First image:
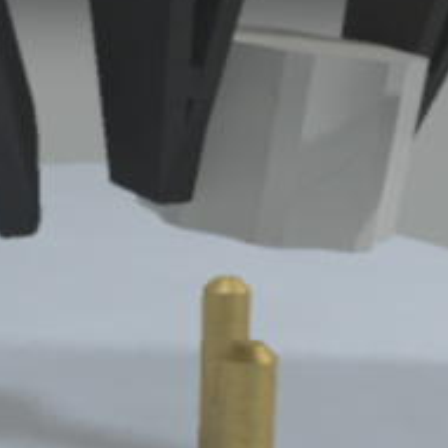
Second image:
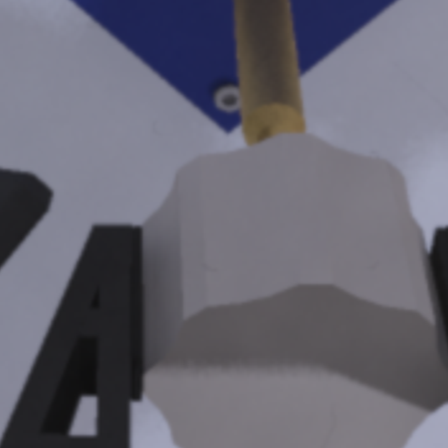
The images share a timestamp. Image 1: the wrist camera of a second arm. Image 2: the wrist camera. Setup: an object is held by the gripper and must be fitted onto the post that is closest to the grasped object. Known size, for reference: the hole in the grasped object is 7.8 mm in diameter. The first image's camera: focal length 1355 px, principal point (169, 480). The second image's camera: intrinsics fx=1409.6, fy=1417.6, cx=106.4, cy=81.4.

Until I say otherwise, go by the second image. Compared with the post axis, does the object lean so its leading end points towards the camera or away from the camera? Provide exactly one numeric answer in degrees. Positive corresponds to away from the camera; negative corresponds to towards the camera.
-7.7
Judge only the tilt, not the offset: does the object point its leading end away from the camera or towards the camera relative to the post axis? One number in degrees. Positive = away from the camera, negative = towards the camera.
-7.7
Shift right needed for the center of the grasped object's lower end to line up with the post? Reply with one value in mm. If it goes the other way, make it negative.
+0.4
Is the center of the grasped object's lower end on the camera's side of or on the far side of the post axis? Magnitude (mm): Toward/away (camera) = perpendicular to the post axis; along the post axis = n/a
1.8 mm to the far side
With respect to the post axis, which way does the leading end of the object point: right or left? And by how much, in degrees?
0.7° left
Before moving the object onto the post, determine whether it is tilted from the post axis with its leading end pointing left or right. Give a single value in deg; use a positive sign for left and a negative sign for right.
+0.7
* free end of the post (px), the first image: (247, 343)
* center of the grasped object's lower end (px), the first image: (263, 219)
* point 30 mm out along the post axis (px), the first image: (257, 87)
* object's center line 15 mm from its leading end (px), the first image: (285, 88)
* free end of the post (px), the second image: (275, 138)
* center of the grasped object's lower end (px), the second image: (281, 234)
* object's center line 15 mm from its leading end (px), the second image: (293, 344)
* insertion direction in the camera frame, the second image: [0.04, -0.54, 0.84]
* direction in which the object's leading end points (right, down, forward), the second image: [0.01, -0.65, 0.76]
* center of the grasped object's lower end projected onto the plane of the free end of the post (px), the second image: (273, 151)
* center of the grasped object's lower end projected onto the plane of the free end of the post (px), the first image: (258, 345)
